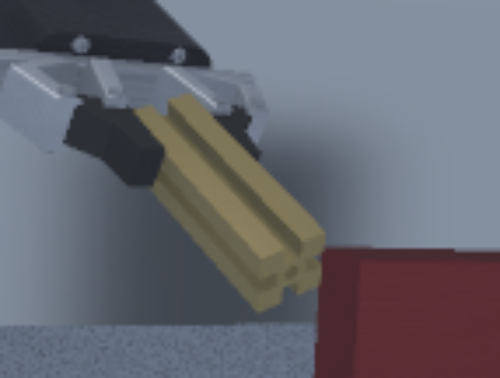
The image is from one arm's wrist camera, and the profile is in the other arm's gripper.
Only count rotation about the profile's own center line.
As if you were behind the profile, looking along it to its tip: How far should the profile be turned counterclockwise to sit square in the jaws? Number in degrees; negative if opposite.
22

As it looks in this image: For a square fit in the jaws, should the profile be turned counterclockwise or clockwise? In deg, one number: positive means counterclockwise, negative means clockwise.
-22

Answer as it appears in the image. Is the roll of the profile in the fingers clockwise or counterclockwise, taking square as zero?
Counterclockwise
